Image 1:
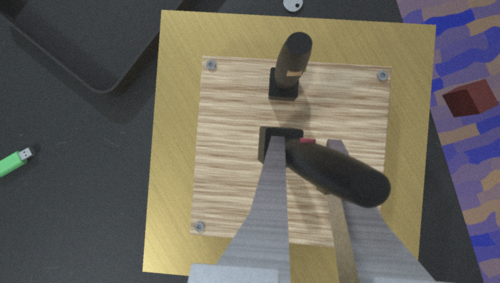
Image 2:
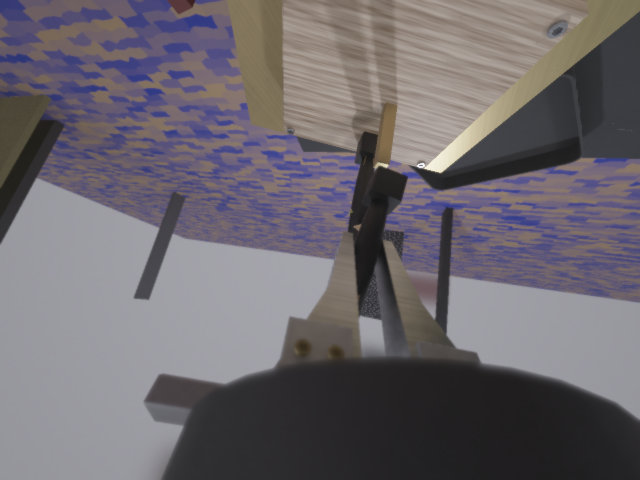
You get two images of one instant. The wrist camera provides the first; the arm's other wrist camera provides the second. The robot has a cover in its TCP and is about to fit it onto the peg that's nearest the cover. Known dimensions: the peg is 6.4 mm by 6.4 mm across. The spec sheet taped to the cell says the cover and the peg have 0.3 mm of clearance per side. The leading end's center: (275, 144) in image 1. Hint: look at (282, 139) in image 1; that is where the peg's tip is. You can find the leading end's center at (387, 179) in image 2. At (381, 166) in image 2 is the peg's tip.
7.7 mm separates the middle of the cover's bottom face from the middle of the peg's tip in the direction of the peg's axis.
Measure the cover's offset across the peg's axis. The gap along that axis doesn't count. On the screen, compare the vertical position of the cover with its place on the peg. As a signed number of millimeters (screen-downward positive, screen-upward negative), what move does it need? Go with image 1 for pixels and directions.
-2.3 mm
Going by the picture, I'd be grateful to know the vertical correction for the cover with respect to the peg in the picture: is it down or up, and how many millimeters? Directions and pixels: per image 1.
Up, 2.3 mm
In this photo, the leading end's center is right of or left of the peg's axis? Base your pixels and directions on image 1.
left
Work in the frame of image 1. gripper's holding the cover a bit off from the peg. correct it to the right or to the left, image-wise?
to the right
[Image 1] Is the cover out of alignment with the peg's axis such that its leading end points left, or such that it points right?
left
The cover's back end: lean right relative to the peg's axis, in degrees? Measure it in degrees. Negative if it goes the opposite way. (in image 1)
10
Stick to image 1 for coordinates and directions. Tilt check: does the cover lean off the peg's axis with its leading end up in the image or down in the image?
up
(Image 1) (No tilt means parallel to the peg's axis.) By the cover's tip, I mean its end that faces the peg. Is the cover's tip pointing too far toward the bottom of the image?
No
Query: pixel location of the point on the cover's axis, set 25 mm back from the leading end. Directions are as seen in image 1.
(290, 151)
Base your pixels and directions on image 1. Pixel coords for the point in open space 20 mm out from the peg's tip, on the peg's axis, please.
(285, 138)
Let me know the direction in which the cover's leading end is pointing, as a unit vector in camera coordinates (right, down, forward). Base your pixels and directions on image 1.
[-0.12, -0.10, 0.99]
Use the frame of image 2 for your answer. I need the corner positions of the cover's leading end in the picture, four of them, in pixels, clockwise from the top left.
(379, 164), (409, 176), (395, 192), (368, 181)
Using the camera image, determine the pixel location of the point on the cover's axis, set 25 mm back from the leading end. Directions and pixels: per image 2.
(374, 222)
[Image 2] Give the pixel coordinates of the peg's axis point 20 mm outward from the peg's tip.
(376, 202)
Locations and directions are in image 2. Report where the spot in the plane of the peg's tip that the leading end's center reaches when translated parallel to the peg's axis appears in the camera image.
(389, 165)
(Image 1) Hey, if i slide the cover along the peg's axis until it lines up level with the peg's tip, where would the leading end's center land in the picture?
(275, 144)
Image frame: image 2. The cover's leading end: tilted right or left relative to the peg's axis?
right
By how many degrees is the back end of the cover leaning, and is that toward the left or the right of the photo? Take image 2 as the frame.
8°, toward the left.
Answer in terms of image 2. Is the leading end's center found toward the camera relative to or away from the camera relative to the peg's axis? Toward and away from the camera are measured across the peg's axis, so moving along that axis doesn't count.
toward
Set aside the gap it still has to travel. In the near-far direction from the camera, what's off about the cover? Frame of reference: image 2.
It's too near the camera.
